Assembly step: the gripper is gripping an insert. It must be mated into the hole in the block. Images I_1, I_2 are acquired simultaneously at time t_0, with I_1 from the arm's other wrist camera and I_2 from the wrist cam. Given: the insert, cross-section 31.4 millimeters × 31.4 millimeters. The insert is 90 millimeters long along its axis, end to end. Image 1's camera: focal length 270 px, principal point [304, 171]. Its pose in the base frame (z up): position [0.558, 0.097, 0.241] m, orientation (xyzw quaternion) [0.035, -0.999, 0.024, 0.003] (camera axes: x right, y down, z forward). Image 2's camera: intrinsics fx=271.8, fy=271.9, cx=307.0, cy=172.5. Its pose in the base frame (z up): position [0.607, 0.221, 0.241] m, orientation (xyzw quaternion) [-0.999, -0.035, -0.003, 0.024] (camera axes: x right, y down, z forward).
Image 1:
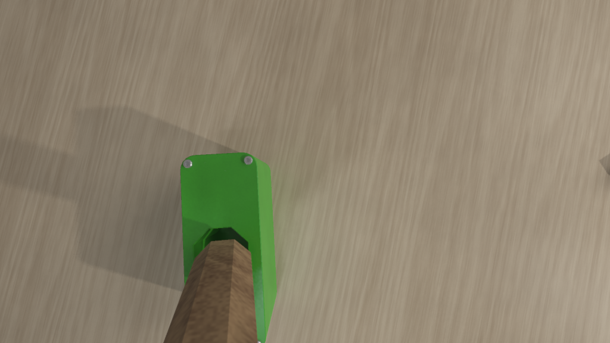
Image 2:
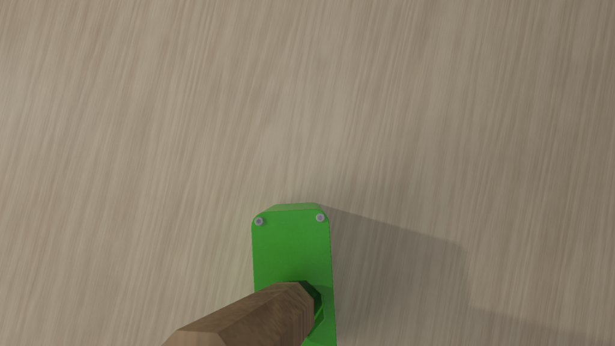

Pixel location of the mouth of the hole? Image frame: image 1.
[220, 255]

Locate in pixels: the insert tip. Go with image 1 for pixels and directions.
[224, 265]

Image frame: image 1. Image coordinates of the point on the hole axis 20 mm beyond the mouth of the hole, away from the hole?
[209, 264]

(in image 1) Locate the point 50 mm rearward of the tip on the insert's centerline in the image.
[216, 323]

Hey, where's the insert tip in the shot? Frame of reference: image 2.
[287, 310]

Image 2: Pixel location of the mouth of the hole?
[296, 309]

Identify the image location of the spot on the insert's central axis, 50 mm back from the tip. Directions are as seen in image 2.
[252, 342]

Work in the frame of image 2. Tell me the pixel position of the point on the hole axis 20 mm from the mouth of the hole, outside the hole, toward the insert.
[295, 326]

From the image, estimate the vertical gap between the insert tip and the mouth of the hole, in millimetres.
9.7 mm

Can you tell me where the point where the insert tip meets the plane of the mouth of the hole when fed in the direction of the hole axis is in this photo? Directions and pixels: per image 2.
[288, 303]

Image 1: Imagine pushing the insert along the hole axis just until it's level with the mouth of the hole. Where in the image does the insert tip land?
[228, 261]

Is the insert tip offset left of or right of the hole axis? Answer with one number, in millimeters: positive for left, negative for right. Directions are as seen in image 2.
+5.2

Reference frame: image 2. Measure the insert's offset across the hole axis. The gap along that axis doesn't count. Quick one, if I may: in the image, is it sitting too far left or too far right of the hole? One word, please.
left

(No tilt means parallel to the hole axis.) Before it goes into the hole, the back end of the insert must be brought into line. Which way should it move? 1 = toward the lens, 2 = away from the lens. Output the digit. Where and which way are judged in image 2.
2

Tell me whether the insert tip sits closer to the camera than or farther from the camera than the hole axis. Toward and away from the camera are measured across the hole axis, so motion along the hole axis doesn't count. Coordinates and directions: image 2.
closer

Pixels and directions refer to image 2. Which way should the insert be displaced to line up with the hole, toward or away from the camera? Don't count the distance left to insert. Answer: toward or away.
away

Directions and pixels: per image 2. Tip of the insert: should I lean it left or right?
Left.

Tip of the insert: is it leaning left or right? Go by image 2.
Right.
